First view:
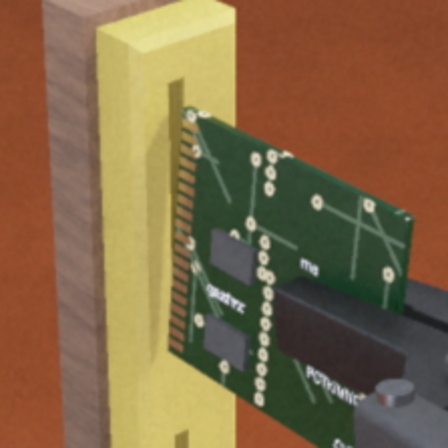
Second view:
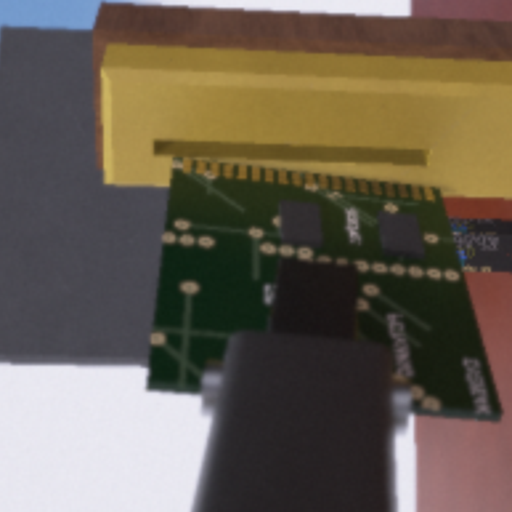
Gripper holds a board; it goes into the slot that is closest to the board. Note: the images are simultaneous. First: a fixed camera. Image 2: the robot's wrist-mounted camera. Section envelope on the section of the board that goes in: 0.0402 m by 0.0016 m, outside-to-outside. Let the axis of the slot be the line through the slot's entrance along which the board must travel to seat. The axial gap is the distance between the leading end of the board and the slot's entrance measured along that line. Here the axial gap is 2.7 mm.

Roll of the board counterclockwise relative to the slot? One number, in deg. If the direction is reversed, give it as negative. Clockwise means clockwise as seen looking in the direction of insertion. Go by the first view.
-5.3
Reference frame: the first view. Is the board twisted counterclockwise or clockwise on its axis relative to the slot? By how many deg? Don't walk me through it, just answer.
clockwise, 5.3°
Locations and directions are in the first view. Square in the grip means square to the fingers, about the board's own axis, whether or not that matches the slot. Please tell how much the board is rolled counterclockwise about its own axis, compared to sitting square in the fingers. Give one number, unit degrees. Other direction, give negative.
-5.3
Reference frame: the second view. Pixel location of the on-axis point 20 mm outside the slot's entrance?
x=297, y=230
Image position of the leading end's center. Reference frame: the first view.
x=178, y=231
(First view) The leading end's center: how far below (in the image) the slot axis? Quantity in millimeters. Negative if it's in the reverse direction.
3
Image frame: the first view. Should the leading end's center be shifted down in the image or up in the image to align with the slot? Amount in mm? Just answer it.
up, 3 mm
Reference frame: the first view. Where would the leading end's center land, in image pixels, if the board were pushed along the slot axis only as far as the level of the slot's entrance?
x=167, y=225
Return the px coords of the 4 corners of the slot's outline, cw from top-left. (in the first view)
x=168, y=83, x=184, y=78, x=187, y=322, x=173, y=328
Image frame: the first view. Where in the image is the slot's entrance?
x=178, y=207
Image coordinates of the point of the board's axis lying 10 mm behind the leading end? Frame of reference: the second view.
x=310, y=214
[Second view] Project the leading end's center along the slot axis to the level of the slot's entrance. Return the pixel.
x=306, y=166
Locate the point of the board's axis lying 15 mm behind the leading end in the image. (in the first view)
x=241, y=267
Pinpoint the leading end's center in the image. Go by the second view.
x=307, y=176
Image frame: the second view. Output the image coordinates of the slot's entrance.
x=292, y=153
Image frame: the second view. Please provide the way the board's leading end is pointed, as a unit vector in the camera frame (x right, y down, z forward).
[-0.05, -0.50, 0.86]
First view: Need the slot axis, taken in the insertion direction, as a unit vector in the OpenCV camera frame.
[-0.54, -0.39, 0.74]
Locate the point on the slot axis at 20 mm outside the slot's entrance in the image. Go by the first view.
x=263, y=254
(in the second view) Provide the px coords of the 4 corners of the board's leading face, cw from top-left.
x=174, y=156, x=438, y=187, x=436, y=195, x=172, y=165
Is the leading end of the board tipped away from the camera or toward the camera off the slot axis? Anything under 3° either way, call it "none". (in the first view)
none
